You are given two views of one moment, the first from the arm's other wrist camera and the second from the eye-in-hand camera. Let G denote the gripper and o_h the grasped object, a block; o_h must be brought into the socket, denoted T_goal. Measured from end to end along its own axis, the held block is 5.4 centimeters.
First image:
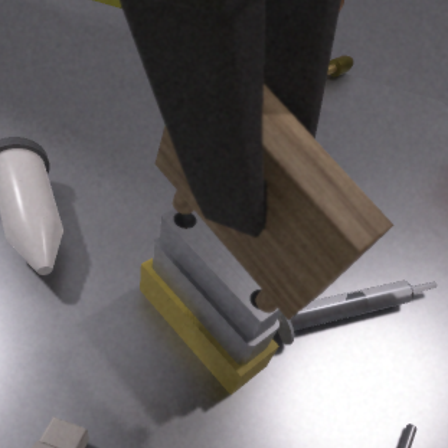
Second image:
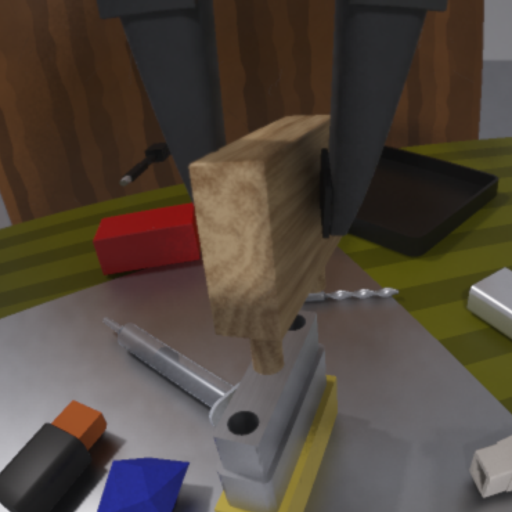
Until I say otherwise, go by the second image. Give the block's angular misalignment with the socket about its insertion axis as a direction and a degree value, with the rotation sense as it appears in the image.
anticlockwise 2 deg
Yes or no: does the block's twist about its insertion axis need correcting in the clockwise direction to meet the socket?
Yes
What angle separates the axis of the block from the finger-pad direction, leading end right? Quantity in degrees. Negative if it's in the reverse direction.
4
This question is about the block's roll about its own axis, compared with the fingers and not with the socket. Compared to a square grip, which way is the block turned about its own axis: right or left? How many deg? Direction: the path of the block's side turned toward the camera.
Left, 18°
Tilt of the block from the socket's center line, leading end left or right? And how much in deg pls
Left, 1°
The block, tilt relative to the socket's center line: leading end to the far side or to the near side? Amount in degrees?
Near side, 9°
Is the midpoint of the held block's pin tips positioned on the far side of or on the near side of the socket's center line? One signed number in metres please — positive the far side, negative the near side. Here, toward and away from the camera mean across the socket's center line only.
0.002
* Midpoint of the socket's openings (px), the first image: (222, 258)
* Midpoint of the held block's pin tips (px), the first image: (224, 253)
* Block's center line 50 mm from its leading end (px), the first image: (283, 151)
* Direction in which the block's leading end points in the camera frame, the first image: [-0.37, 0.45, 0.81]
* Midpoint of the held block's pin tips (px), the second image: (294, 323)
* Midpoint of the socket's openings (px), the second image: (270, 367)
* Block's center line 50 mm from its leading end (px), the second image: (279, 147)
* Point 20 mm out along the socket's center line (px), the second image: (262, 315)
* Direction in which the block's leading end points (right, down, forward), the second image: [0.08, 0.86, 0.50]
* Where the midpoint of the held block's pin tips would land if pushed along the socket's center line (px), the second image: (297, 359)
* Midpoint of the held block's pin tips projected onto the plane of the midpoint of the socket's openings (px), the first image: (217, 277)
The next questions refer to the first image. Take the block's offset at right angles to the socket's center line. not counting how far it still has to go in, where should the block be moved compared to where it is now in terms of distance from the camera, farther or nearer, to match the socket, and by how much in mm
farther, 9 mm
